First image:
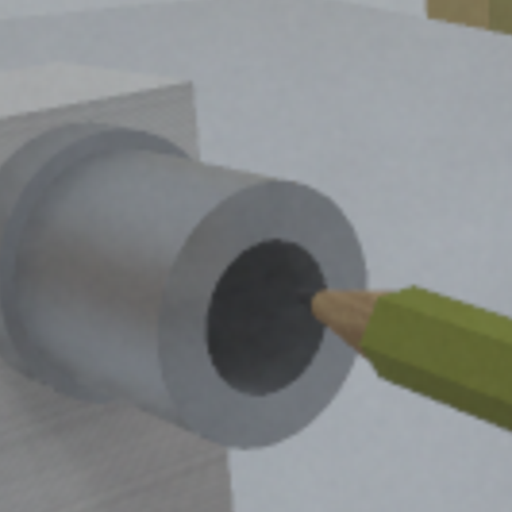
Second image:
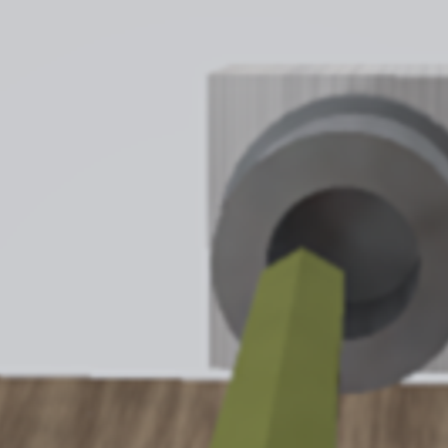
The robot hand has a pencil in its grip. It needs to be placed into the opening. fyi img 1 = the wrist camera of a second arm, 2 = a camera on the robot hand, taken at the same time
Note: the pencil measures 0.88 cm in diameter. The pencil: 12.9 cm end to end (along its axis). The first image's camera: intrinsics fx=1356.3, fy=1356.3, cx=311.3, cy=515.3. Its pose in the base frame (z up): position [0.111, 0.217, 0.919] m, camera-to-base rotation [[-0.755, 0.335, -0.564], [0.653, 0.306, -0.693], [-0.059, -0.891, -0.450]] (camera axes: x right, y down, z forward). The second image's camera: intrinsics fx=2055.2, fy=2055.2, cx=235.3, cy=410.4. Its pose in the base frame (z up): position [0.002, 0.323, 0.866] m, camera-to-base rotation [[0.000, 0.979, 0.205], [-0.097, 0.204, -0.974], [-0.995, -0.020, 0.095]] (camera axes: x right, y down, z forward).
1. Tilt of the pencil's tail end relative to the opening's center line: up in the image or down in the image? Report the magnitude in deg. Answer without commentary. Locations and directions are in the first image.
down, 2 degrees
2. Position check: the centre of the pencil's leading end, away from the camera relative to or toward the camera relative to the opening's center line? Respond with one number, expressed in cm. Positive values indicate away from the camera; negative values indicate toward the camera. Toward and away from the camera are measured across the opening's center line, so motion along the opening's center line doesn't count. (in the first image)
-0.2
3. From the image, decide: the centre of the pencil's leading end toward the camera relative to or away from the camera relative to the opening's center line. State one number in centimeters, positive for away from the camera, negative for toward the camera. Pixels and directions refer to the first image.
-0.2
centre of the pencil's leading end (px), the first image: [299, 295]
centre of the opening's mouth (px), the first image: [269, 319]
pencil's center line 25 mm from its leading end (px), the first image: [488, 365]
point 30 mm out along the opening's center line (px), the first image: [492, 391]
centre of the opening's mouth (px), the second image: [342, 264]
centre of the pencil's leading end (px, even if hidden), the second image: [306, 271]
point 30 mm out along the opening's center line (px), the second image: [327, 310]
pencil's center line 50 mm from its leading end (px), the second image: [288, 375]
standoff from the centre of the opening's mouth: 0.5 cm
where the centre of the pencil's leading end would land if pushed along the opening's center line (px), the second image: [309, 264]
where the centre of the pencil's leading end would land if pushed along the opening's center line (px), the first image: [266, 285]
